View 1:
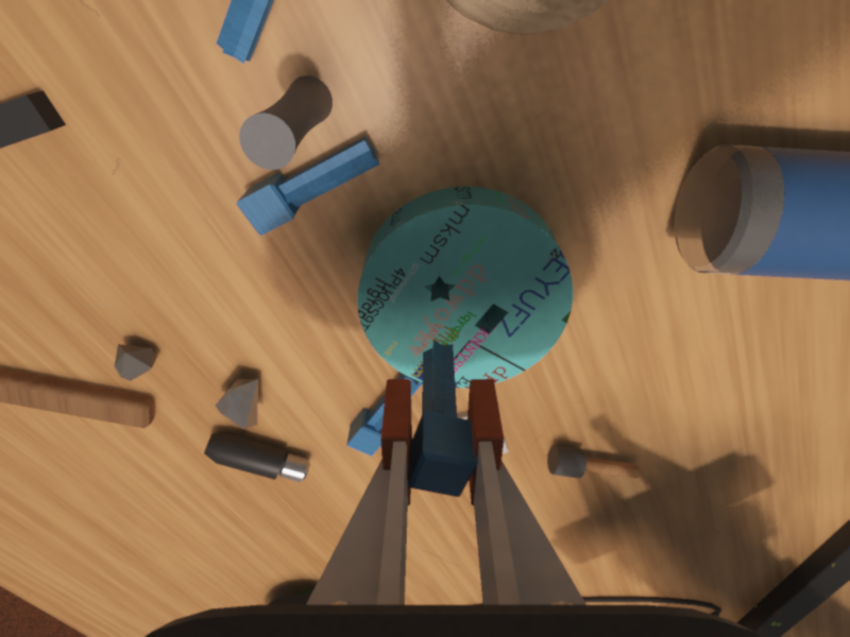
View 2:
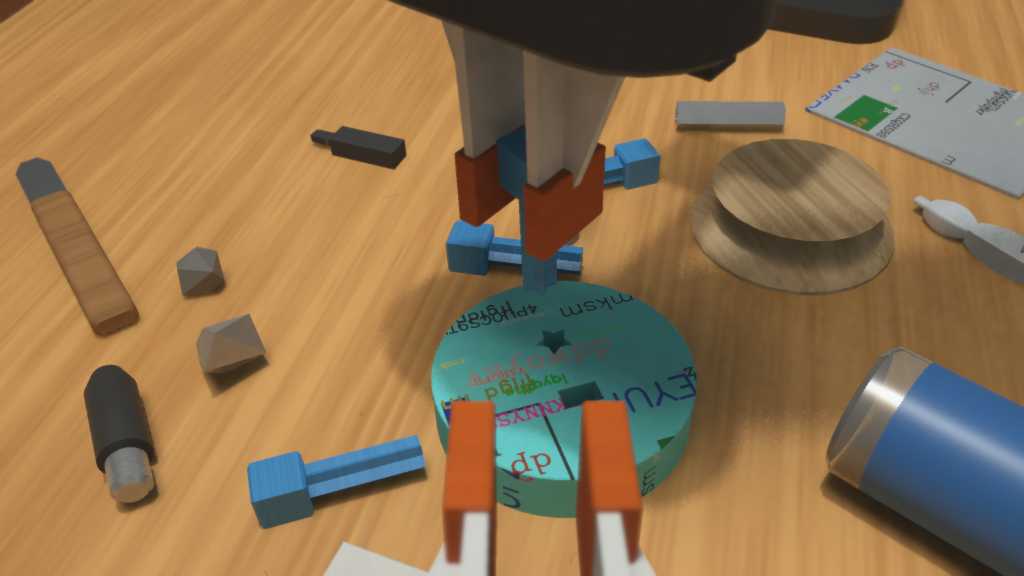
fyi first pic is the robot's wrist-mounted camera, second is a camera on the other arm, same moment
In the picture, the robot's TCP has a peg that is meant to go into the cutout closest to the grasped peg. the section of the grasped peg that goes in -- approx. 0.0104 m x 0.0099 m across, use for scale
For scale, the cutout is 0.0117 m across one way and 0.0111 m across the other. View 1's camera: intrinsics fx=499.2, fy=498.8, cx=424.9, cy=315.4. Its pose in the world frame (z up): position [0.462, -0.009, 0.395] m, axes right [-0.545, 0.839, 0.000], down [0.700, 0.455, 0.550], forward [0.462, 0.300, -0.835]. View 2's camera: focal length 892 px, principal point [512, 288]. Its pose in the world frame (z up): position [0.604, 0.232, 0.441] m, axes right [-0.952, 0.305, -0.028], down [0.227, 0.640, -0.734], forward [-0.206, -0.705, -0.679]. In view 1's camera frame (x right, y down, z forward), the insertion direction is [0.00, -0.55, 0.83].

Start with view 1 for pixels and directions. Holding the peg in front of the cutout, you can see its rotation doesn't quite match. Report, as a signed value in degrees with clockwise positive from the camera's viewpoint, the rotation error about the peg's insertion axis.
-16.9 degrees

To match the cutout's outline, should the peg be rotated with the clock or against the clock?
with

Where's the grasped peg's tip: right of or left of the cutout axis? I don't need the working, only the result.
Left

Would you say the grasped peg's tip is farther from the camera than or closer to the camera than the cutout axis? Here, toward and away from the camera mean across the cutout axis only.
Farther

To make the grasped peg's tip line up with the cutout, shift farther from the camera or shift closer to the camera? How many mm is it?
6.6 mm closer

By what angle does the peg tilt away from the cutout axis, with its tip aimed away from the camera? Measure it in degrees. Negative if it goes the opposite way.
-0.8

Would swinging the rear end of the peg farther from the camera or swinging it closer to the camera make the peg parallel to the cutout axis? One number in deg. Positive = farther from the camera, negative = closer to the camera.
-0.8

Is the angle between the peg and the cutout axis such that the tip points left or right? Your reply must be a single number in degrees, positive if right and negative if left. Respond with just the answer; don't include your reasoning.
0.6
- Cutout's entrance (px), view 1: [439, 289]
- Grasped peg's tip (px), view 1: [439, 352]
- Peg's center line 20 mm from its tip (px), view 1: [440, 394]
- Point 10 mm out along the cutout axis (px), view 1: [440, 304]
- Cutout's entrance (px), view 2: [553, 340]
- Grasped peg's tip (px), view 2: [538, 283]
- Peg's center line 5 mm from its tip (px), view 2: [537, 271]
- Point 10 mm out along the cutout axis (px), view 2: [553, 318]
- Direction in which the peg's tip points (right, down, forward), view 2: [0.04, 0.73, 0.68]
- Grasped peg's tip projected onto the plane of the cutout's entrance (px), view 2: [539, 351]
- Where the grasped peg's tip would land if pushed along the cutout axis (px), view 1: [437, 305]
